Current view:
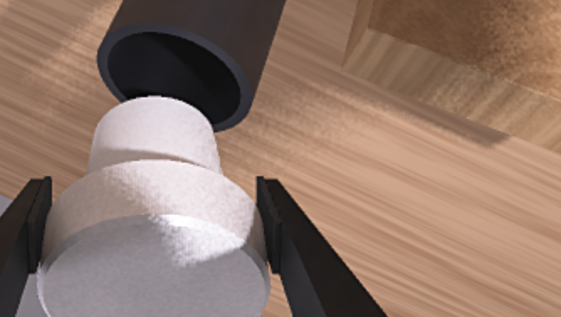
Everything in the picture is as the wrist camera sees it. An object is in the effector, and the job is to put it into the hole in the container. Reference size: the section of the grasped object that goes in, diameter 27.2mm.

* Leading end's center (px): [154, 142]
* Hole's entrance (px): [172, 82]
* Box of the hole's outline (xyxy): [107, 32, 240, 126]
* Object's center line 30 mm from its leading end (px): [154, 265]
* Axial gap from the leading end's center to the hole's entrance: 9.8 mm
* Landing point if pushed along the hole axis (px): [169, 105]
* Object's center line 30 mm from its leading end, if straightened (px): [98, 276]
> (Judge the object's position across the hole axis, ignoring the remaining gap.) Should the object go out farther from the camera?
No
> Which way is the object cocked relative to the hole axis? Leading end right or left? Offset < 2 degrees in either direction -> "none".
Left
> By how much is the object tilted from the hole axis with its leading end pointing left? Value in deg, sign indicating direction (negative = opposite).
15
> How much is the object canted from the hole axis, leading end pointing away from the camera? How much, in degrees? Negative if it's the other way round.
17
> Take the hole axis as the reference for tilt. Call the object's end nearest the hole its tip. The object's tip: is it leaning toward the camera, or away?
away
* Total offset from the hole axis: 8.0 mm
